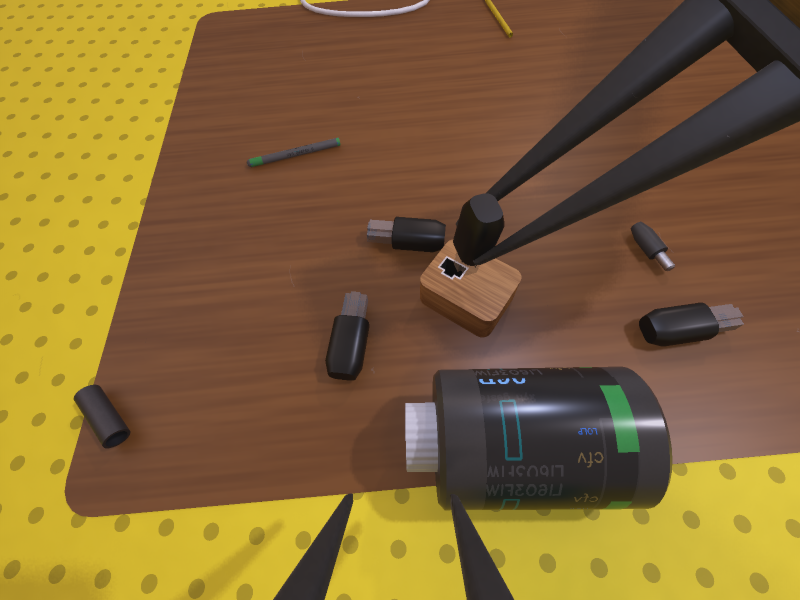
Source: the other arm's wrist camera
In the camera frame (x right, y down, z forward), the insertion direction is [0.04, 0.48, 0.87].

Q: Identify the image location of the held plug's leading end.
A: (465, 264)

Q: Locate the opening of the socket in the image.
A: (453, 267)

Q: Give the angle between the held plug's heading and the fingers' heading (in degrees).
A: 47

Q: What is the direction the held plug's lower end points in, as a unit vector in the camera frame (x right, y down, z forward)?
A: [-0.03, 0.42, 0.91]

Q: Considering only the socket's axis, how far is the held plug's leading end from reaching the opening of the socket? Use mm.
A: 11.7 mm

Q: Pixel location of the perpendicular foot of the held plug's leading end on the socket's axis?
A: (455, 254)

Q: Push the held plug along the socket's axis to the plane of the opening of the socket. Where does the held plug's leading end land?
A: (463, 277)

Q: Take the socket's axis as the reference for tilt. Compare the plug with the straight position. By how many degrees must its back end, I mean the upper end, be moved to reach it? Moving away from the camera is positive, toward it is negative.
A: +3°

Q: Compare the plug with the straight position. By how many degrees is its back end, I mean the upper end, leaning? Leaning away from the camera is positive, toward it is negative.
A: -3°

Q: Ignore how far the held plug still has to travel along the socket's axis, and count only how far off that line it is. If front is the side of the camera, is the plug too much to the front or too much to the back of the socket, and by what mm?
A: Too much to the front, 4.8 mm.

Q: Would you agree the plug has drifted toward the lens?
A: Yes

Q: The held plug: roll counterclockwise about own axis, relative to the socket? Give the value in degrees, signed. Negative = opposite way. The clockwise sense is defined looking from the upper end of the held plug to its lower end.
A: -36

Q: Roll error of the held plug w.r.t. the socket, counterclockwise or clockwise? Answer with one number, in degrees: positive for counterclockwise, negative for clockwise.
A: -36

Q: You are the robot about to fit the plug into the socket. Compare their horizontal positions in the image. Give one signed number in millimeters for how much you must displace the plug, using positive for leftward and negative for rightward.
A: +5.9 mm

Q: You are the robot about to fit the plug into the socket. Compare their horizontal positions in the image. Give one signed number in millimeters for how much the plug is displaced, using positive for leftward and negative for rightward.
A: -5.9 mm
